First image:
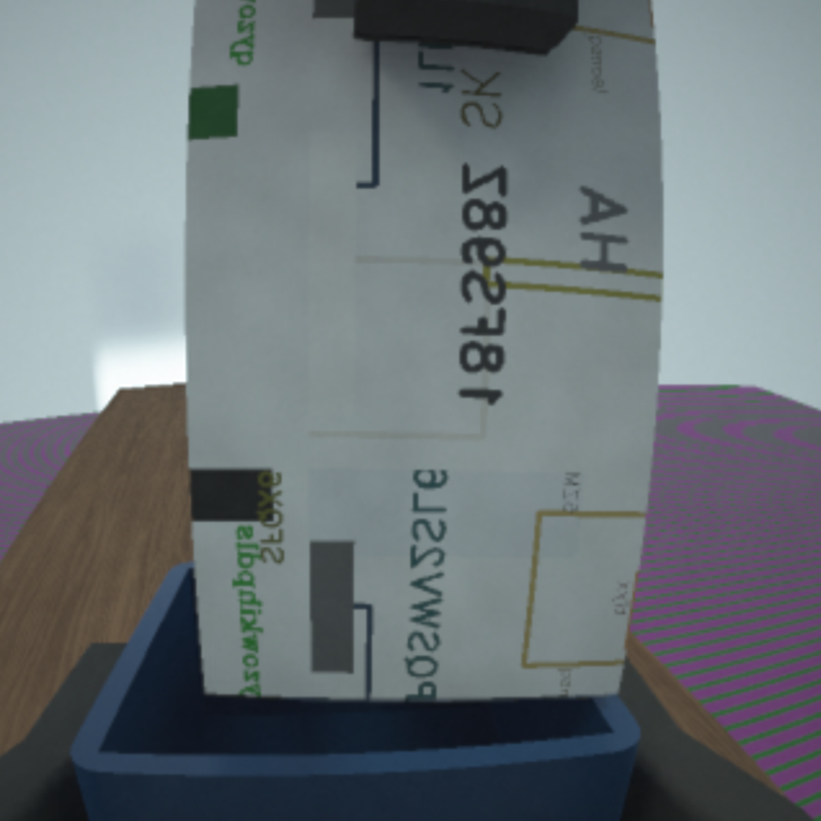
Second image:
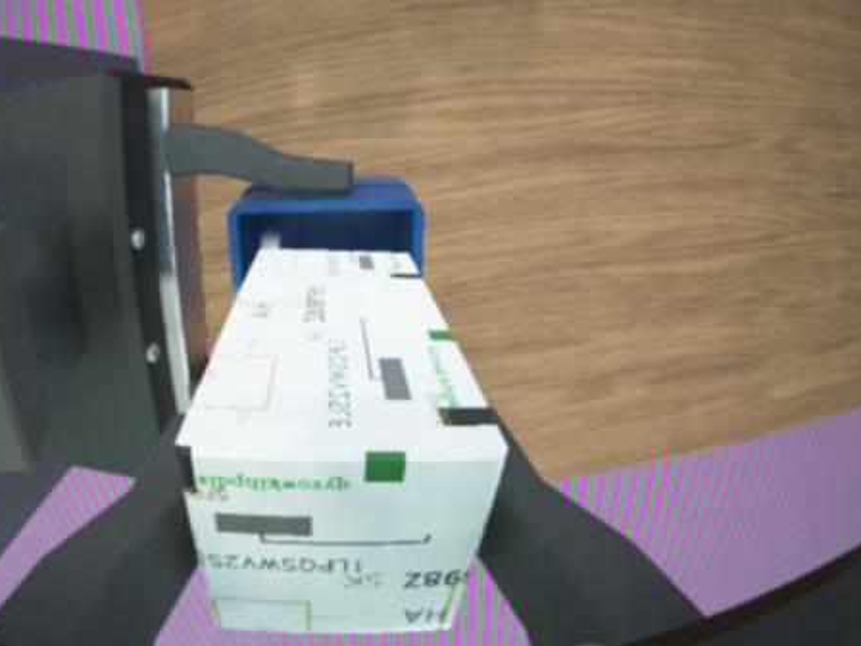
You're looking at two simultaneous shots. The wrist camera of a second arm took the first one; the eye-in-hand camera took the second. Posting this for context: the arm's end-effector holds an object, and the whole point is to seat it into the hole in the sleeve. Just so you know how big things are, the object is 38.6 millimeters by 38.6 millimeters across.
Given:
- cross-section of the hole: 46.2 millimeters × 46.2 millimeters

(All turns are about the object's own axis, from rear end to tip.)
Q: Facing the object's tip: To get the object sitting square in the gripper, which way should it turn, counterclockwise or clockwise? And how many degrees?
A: 3 degrees clockwise
